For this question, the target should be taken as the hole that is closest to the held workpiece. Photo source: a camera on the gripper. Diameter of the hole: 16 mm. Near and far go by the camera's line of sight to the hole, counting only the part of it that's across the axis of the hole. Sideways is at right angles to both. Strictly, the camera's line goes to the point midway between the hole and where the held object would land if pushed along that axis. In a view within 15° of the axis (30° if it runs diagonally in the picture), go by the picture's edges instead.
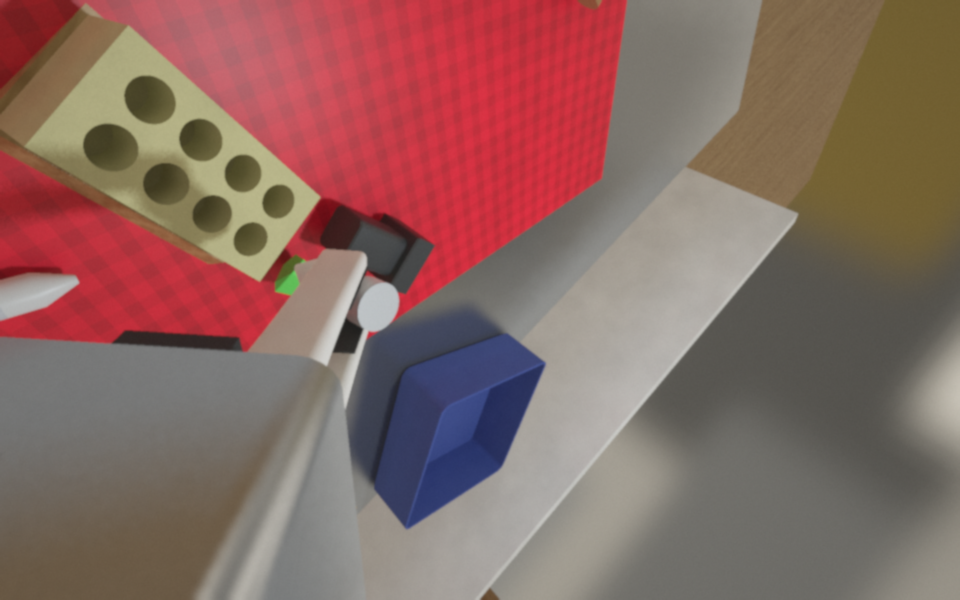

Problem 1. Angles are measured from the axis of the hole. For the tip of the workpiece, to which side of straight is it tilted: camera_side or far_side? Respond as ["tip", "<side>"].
["tip", "far_side"]
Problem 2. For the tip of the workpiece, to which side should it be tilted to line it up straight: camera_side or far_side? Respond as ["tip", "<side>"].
["tip", "camera_side"]
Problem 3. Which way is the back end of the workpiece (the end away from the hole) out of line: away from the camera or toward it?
Toward it
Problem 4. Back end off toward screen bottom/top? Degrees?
Toward screen top, 3°
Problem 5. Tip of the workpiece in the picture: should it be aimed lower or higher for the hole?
higher
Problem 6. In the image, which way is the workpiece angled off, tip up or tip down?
Tip down
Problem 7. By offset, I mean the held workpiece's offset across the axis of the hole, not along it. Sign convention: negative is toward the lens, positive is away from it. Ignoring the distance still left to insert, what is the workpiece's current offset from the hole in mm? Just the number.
-1
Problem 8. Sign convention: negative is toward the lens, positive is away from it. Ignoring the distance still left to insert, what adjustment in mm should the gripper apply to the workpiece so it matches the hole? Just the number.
1
